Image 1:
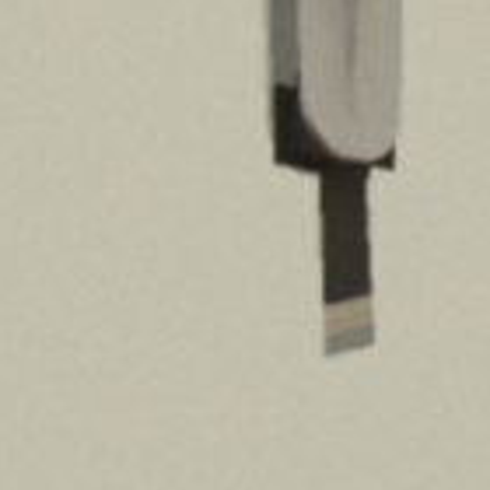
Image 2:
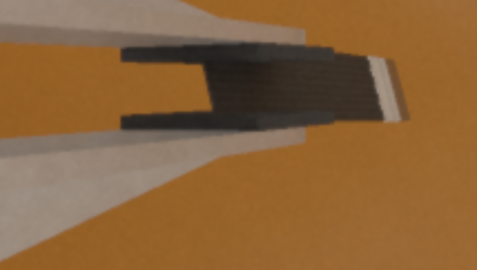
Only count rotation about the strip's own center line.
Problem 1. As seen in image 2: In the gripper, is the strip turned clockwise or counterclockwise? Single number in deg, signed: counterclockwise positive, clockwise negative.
18
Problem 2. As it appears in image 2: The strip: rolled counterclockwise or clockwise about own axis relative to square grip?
counterclockwise
